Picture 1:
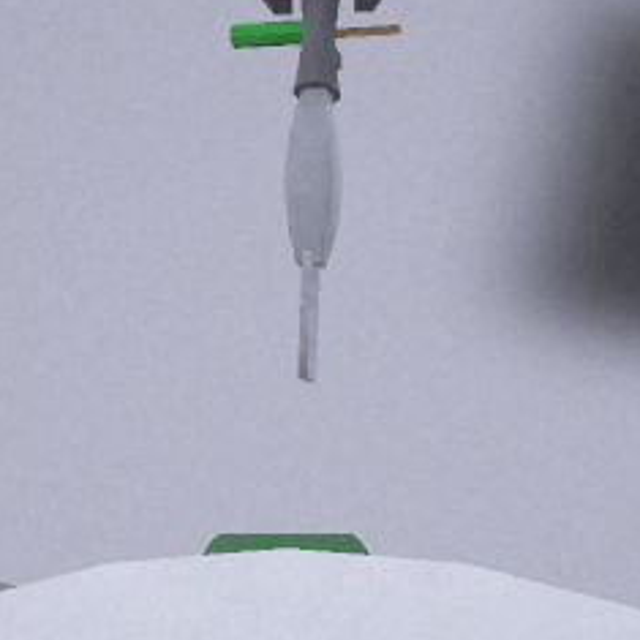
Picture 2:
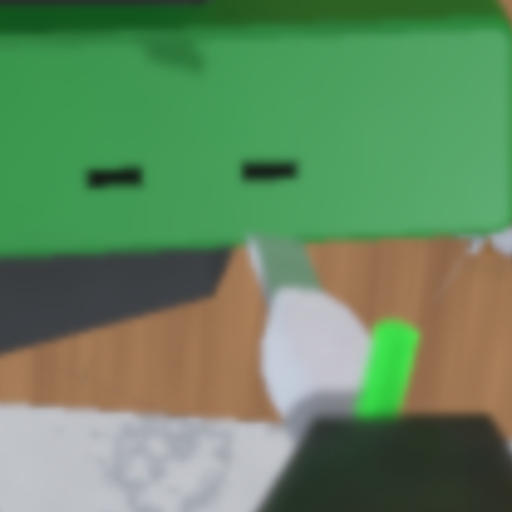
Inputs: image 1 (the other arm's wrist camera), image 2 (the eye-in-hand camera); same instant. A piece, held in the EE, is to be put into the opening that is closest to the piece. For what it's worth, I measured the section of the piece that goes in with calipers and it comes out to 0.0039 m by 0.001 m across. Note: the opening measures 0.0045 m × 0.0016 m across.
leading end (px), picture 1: (307, 380)
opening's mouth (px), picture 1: (310, 551)
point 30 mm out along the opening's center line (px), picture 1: (310, 258)
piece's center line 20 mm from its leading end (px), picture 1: (313, 187)
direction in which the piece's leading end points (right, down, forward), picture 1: [-0.03, 1.00, -0.06]
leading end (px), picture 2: (274, 243)
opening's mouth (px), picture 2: (269, 171)
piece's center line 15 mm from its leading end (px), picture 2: (305, 326)
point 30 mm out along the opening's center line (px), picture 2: (281, 310)
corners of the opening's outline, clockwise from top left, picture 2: (240, 162), (296, 160), (297, 179), (241, 181)
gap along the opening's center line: 18 mm
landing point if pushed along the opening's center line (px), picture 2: (268, 167)
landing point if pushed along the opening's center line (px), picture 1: (307, 551)

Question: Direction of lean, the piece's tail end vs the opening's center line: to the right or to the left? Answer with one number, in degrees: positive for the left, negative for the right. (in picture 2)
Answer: -6

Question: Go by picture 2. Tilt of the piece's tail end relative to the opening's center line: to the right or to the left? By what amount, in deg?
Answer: right, 6 deg

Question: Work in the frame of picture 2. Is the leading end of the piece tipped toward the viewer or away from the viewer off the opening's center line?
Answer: toward

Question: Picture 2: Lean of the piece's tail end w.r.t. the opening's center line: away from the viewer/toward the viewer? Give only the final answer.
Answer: away

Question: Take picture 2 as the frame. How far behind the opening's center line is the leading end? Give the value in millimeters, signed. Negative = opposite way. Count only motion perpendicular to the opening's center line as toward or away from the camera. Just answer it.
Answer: 0

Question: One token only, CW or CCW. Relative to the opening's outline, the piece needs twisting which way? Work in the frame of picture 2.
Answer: CCW

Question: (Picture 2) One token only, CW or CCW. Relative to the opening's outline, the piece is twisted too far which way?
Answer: CW

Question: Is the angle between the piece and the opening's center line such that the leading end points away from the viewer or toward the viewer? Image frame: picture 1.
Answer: toward

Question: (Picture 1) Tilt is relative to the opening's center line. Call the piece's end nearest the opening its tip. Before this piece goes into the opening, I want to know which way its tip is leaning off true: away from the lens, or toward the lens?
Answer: Toward the lens
